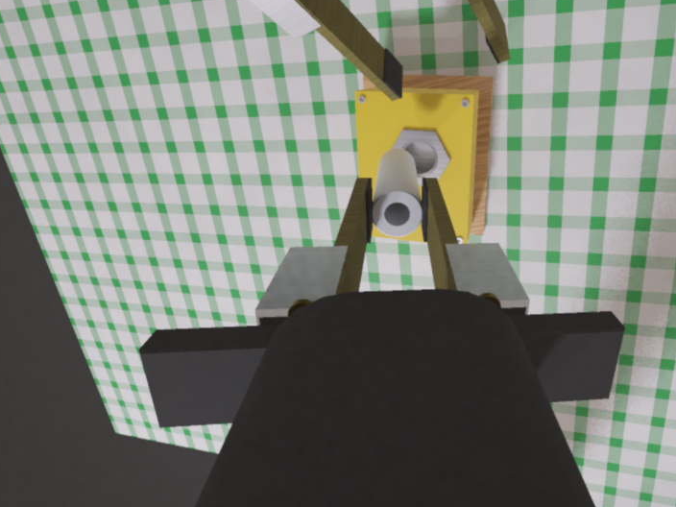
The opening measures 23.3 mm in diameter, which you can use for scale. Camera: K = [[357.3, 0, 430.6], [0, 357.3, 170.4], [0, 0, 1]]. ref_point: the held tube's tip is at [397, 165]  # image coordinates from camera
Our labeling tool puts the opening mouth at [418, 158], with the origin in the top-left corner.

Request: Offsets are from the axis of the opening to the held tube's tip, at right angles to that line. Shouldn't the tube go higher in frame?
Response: No
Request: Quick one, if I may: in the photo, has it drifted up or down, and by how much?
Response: Up, 4.0 mm
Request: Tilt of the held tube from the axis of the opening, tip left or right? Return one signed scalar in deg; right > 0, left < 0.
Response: -17
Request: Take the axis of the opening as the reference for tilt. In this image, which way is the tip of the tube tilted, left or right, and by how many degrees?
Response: Left, 17 degrees
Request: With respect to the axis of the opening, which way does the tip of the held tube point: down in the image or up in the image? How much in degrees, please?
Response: 0°
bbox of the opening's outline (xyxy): [402, 142, 434, 174]
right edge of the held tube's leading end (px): [415, 165]
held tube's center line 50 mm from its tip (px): [397, 196]
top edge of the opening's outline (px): [418, 142]
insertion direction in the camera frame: [0.20, -0.29, 0.94]
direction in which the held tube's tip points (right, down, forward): [-0.09, -0.30, 0.95]
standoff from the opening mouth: 33.4 mm
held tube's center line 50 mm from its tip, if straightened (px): [366, 195]
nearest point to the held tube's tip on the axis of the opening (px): [405, 172]
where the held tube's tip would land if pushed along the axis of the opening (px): [411, 152]
